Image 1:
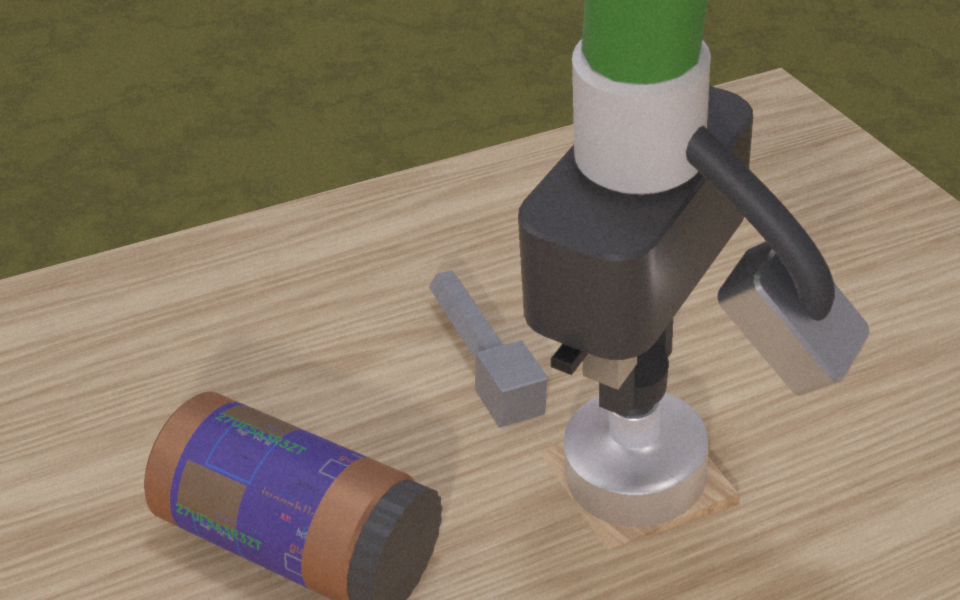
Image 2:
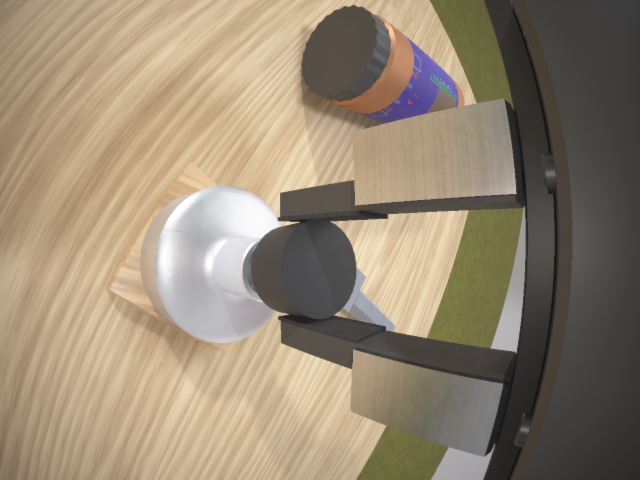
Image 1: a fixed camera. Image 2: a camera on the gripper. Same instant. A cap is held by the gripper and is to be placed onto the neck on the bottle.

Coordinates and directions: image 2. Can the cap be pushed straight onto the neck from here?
No. Swing the cap's back end 4° down in the image and 8° away from the camera, pivoting on its leading end. Move the cap 1.0 mm down in the image and 2.1 mm away from the camera. Then guide it straight on.
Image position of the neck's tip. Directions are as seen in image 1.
(633, 401)
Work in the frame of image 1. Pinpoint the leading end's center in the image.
(635, 384)
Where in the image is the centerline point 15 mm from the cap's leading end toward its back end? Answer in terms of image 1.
(637, 364)
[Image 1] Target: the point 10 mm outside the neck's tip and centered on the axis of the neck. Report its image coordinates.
(633, 385)
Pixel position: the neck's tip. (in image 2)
(268, 270)
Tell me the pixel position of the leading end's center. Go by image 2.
(289, 269)
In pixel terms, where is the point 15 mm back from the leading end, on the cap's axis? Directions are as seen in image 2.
(320, 268)
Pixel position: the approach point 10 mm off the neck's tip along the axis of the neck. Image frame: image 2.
(287, 272)
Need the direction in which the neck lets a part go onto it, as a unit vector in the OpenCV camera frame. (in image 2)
[-0.73, 0.00, 0.69]
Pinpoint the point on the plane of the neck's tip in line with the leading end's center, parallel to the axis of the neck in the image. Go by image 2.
(264, 266)
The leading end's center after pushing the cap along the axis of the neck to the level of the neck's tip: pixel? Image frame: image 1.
(636, 404)
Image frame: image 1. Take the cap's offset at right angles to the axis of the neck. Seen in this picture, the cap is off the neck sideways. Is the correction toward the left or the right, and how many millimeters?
Toward the left, 1.0 mm
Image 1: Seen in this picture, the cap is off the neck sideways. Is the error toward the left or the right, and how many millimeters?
Toward the right, 1.0 mm
